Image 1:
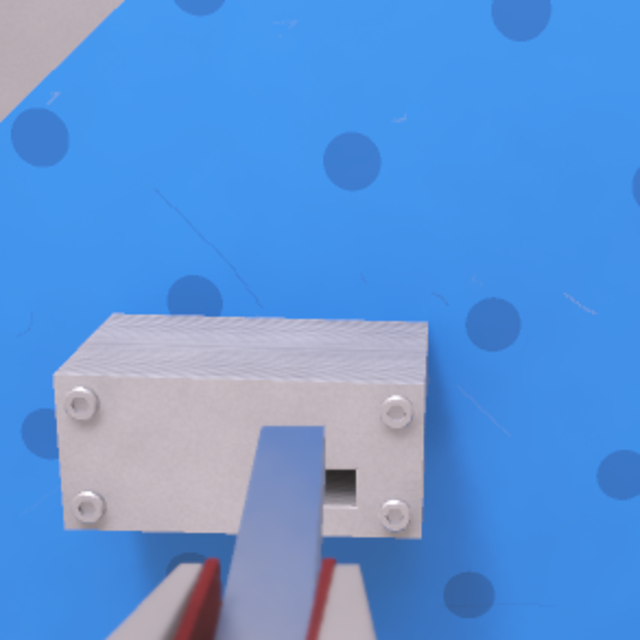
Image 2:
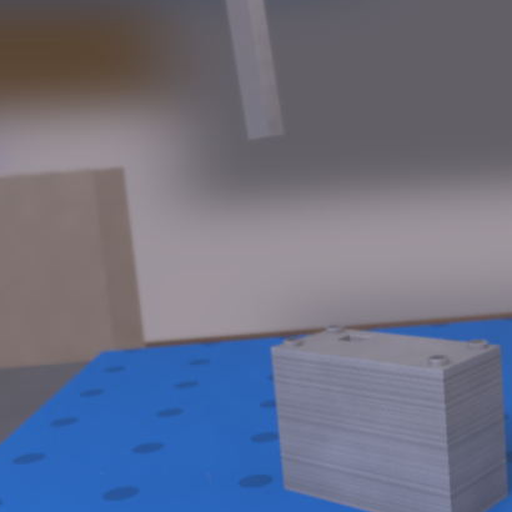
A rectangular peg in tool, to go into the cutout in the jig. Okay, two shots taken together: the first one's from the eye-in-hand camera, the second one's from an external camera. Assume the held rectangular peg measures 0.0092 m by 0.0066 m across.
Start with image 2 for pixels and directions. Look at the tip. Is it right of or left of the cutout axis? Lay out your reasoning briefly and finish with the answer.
Tip at (266, 137), cutout at (353, 338)
Gap along the axis ≈ 72.0 mm
Pushed straight in, it lands at (286, 359)
Its miss has a component of 68.0 px left
Scale that way ≈ 2.93 px/mm
Offset = 68.0 / 2.93 = 23.2 mm
Answer: Left

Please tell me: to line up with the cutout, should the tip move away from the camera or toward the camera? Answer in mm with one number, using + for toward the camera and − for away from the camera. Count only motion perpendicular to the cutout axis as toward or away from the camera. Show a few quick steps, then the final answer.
Image 2: tip at (266, 137), cutout at (353, 338)
Image 1: tip at (293, 447), cutout at (330, 488)
Let g be the gap along the axis, d the offset away from image 2's camera, and s the offset to the right in image 2
s ≈ -23.2 mm
In image 2 it looks 64.9 mm out along the axis: 0.98 g + 0.22 d + 0.01 s = 64.9
In image 1 it looks -6.6 mm across the axis (right is positive): 0.83 d - 0.56 s = -6.6
Solving: g = 71.8 mm, d = -23.6 mm
Answer: -23.6

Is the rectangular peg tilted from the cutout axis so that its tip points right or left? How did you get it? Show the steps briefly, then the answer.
Tip at (266, 137)
30 mm back along its center line: (250, 39)
If it were straight, that would be at (257, 38)
The difference has a component of 6.7 px left
At about 3.28 px/mm, that's 6.7 / 3.28 = 2.0 mm
Its back end leans asin(2.0 / 30) = 4° that way, so its tip points right
Answer: Right

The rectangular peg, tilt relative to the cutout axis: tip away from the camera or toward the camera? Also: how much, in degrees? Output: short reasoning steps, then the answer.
If it were straight, the rectangular peg would be seen about 91° from end-on
It's seen about 92° from end-on
Its back end leans 92 - 91 = 1° away from the camera, so its tip points toward the camera
Answer: Toward, 1°

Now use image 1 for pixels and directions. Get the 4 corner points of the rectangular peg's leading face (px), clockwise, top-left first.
(261, 426), (324, 425), (325, 468), (263, 469)

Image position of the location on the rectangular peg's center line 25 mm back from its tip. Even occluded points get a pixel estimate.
(286, 503)

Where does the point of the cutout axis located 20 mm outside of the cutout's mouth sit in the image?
(322, 524)

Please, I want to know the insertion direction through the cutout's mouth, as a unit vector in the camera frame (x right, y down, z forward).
[0.00, -0.36, 0.93]

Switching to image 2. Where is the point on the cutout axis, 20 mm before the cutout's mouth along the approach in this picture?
(349, 283)

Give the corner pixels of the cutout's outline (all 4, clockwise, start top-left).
(334, 339), (349, 334), (371, 337), (357, 341)

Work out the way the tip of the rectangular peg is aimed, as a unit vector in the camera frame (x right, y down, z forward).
[0.14, 0.98, 0.16]

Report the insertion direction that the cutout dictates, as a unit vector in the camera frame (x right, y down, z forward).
[0.07, 0.98, 0.17]

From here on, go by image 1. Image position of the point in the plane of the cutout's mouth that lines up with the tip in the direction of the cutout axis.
(331, 329)
